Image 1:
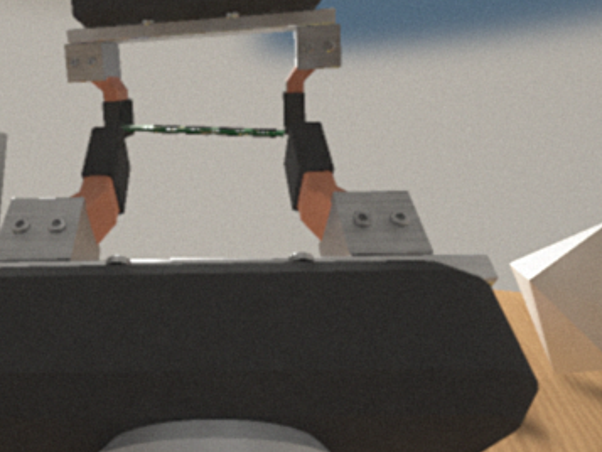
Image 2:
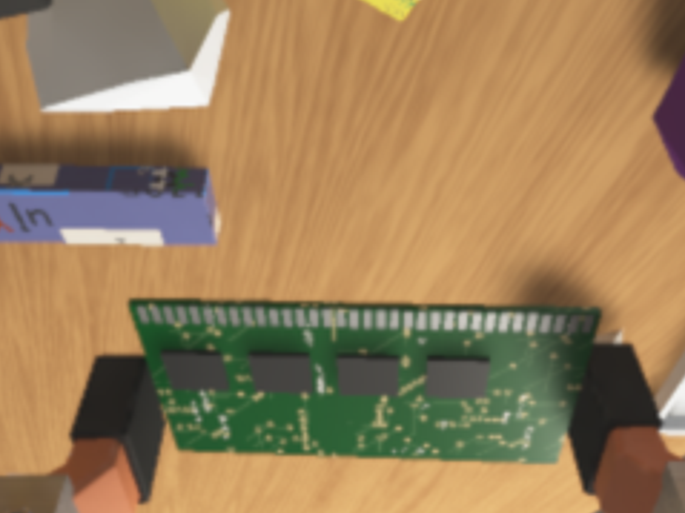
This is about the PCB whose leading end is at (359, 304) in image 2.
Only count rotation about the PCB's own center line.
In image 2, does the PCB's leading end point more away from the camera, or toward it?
Toward
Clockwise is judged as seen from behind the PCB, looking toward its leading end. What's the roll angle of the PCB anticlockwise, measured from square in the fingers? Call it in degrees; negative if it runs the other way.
4
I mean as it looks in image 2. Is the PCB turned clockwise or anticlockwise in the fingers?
Clockwise
